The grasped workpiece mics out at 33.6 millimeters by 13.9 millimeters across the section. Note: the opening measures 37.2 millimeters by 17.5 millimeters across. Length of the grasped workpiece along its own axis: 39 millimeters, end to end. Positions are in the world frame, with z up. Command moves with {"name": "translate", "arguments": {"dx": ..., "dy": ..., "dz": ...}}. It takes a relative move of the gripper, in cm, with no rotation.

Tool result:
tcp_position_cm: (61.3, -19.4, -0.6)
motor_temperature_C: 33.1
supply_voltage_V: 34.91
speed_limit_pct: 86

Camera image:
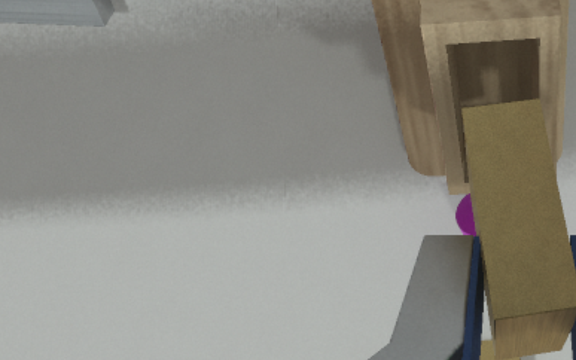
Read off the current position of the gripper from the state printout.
(61.3, -19.4, -0.6)
